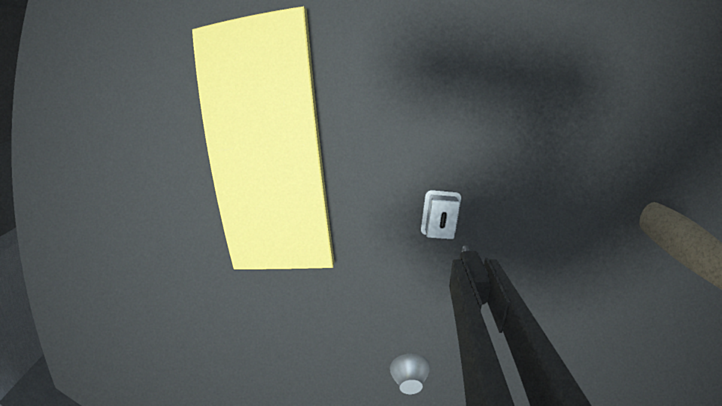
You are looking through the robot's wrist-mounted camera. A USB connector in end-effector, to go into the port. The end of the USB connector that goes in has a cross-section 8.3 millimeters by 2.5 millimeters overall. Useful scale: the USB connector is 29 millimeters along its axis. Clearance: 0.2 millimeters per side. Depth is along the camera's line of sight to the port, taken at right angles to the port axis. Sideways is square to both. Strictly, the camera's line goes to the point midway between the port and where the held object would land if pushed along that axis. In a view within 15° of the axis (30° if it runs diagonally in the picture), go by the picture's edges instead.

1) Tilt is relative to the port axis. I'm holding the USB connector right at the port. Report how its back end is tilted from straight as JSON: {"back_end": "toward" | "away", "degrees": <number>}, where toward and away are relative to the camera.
{"back_end": "toward", "degrees": 2}

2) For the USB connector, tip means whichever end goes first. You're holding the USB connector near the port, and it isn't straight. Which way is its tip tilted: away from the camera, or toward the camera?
away

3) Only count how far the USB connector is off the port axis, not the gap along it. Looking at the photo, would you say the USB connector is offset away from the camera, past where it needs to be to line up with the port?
Yes

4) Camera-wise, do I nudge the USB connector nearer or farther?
nearer

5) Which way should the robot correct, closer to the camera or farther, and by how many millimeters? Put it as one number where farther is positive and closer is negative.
-2 mm

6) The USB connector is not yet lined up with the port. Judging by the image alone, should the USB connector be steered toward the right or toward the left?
Toward the left

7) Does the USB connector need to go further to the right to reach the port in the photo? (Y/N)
N

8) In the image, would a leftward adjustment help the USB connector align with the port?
Yes
